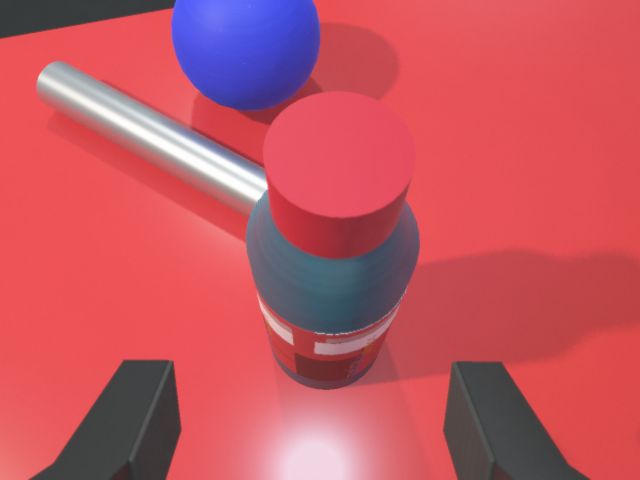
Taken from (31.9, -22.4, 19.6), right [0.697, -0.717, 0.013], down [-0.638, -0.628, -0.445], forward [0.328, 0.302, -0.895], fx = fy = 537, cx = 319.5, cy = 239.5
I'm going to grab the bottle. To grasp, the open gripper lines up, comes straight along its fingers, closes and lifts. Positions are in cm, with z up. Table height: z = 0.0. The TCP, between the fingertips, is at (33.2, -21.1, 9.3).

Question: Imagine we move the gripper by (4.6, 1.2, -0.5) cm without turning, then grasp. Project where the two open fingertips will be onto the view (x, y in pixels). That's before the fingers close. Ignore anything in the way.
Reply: (306, 217) and (523, 218)

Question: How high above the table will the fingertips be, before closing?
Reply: 8.8 cm

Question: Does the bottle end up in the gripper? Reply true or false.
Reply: false

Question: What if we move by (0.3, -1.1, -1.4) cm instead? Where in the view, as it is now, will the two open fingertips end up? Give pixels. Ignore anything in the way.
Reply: (238, 438) and (483, 439)
